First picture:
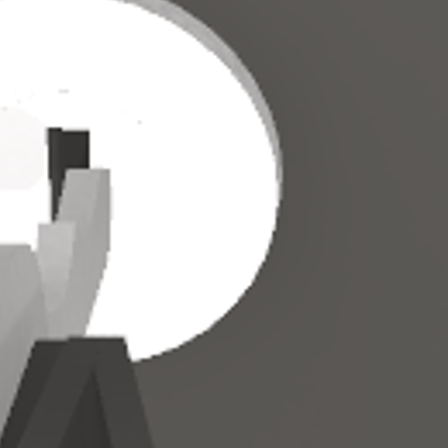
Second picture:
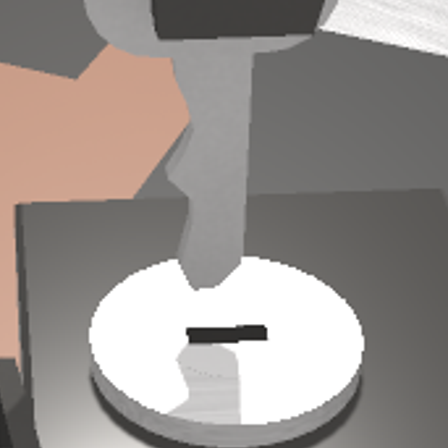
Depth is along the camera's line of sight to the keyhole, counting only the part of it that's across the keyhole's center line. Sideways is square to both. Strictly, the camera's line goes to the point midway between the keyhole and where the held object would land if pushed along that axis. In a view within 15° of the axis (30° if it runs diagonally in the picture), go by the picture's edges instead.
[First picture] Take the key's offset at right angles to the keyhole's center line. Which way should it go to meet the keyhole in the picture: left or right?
Left
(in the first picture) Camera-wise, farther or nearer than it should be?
Nearer
